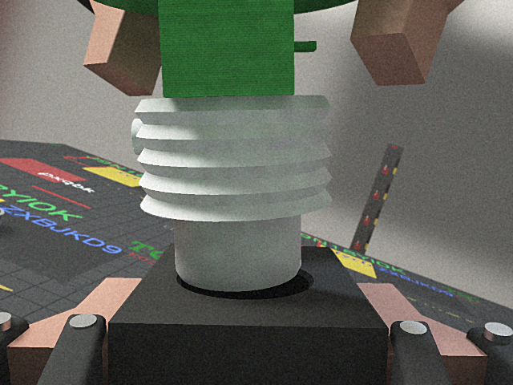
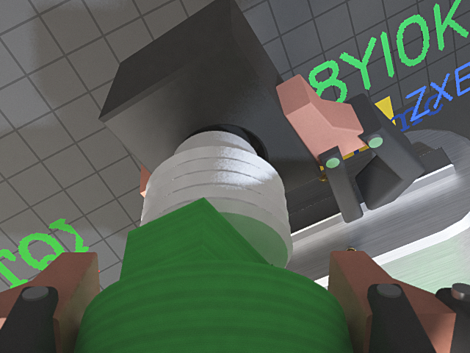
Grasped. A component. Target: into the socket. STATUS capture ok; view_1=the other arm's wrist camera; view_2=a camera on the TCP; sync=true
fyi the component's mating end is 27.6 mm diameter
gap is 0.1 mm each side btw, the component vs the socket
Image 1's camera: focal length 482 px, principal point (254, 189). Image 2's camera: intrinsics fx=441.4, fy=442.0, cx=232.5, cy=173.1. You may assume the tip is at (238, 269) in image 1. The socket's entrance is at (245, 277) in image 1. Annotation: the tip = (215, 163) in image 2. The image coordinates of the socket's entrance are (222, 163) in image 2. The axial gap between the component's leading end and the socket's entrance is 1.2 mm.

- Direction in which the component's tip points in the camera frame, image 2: [-0.03, -0.68, 0.73]
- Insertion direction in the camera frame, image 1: [-0.02, 0.99, 0.10]
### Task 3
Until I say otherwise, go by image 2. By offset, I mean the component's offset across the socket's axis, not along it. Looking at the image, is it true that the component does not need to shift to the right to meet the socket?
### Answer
No
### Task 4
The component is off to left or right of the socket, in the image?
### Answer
Left
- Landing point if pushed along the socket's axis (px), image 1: (238, 274)
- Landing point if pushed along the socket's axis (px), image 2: (215, 161)
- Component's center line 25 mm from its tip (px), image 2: (215, 223)
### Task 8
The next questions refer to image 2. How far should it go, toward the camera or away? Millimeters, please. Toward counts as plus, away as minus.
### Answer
-1 mm
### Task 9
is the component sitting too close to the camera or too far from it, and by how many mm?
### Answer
too close to the camera, 1 mm
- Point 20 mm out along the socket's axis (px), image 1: (247, 185)
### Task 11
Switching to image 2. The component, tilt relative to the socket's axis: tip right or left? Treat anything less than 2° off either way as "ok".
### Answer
ok
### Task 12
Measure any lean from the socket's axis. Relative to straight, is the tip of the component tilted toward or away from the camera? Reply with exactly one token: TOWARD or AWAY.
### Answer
TOWARD
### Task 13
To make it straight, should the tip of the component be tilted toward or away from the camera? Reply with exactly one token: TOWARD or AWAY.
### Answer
AWAY
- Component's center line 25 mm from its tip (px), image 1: (235, 156)
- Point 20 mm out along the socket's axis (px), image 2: (223, 205)
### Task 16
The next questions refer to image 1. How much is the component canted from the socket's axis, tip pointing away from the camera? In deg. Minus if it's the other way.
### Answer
3.9
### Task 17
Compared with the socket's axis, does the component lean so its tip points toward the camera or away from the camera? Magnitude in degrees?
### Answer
3.9° away
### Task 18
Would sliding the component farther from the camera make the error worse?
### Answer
Yes
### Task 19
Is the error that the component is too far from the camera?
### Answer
Yes
